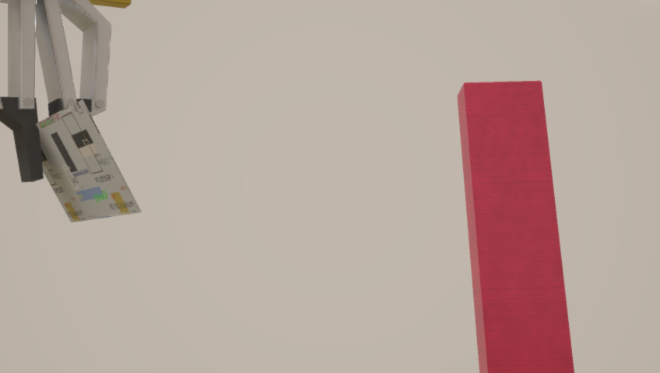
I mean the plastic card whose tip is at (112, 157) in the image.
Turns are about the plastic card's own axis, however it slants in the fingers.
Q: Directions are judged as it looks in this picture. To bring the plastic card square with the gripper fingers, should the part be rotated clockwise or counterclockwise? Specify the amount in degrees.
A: clockwise, 24°
